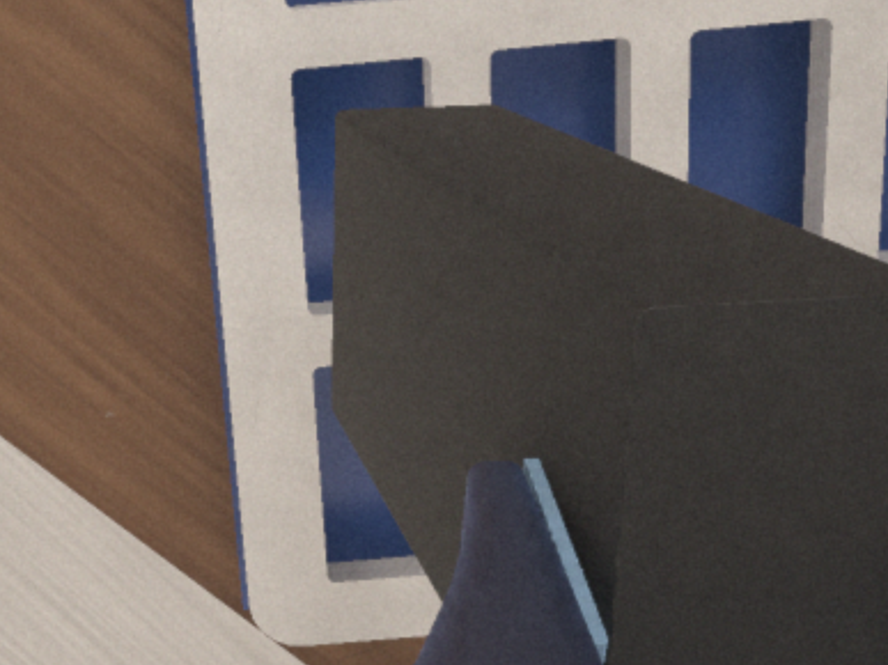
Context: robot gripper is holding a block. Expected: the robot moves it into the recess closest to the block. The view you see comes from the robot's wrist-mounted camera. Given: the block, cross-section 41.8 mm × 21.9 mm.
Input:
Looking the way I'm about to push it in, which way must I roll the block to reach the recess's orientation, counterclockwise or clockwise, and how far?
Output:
Counterclockwise, 5°.
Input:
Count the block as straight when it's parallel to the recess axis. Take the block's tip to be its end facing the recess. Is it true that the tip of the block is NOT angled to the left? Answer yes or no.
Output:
no
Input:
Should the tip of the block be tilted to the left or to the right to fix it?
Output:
The tip should be tilted to the right.
